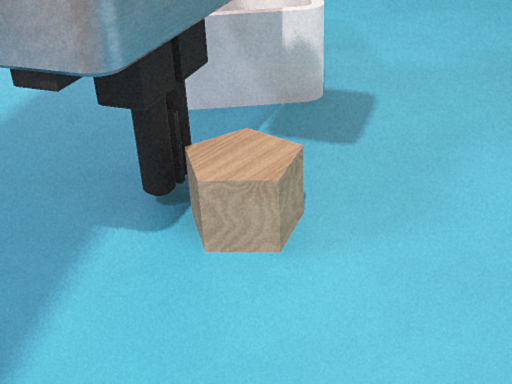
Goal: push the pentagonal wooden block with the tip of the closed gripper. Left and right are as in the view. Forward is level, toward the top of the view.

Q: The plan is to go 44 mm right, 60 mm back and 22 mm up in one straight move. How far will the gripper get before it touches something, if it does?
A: About 13 mm
